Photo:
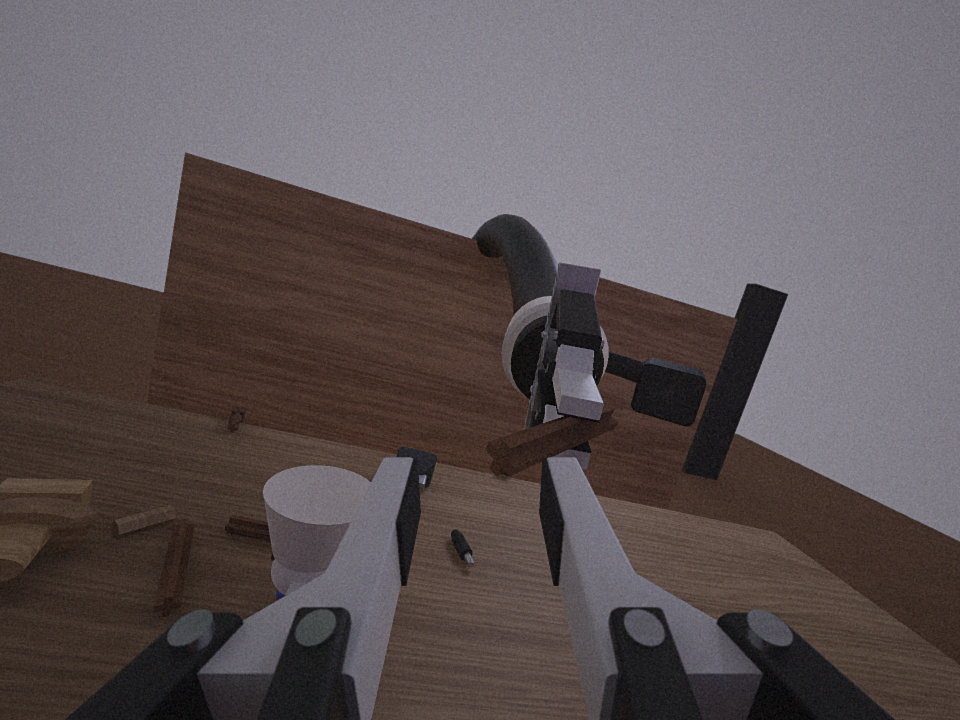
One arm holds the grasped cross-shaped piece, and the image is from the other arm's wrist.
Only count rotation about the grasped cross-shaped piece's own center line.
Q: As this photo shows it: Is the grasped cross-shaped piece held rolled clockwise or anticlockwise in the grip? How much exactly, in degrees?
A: Clockwise, 16°

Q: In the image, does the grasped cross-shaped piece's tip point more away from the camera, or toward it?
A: Toward

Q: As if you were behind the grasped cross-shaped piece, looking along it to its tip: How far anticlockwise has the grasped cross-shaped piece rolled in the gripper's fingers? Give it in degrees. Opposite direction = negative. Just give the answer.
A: +16
